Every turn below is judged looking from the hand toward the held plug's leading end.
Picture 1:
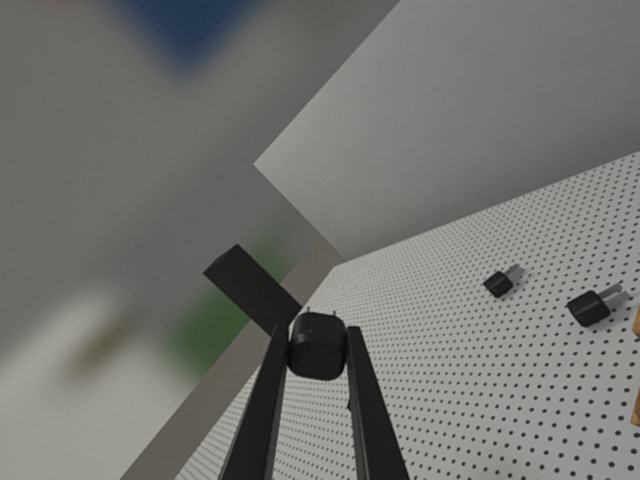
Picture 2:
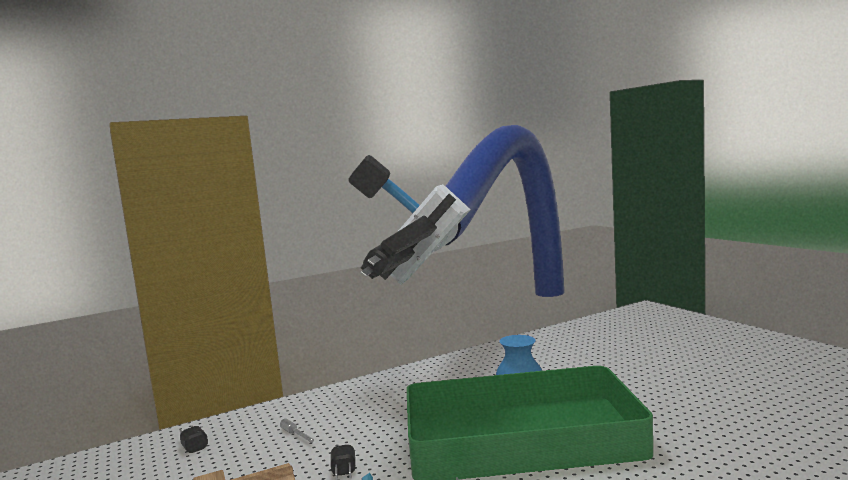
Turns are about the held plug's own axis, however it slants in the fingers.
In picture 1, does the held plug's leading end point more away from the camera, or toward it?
Away
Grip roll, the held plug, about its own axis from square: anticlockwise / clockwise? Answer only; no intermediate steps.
Clockwise
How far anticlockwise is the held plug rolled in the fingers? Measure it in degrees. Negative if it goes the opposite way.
-8
